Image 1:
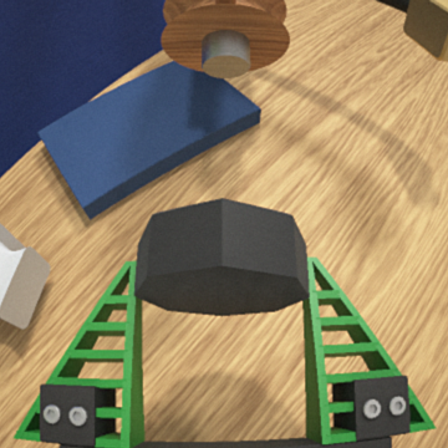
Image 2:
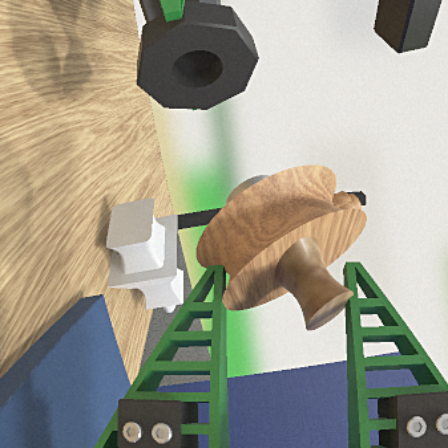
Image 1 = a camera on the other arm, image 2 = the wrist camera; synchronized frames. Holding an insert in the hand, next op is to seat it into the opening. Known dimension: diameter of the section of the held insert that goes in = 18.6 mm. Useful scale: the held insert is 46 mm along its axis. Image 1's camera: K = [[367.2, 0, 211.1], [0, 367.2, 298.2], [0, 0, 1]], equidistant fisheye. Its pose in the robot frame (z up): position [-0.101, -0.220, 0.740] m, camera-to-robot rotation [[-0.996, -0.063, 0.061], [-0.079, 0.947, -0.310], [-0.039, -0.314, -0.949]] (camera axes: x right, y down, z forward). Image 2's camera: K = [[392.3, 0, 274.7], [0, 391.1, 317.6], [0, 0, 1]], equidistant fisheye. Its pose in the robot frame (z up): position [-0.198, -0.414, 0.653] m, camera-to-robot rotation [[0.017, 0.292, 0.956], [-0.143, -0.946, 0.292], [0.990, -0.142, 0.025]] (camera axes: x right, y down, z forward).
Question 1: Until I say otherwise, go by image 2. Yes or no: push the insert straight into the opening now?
No. Swing the insert's tail end 19° left, pivoting on its tip. Shift the insert 11 mm left and 1 mm away from the camera. Then guide it straight in.
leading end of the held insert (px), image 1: x=226, y=67
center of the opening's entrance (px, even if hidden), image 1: x=224, y=239
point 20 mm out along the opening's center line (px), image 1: x=224, y=185
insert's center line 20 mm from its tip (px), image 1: x=225, y=28
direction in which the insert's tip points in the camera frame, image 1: [0.00, 1.00, 0.07]
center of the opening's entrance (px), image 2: x=197, y=69
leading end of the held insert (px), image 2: x=250, y=194
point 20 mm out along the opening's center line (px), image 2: x=201, y=100
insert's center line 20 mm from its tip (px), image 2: x=282, y=242
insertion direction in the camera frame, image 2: [-0.20, -0.95, 0.23]
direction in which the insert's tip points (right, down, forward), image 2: [-0.51, -0.83, 0.20]
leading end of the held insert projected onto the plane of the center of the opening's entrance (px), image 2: x=222, y=63
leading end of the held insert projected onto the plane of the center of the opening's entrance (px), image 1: x=227, y=223
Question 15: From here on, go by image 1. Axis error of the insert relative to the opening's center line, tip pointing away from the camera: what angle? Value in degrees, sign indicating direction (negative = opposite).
19
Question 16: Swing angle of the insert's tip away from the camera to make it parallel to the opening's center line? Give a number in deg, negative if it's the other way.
-19
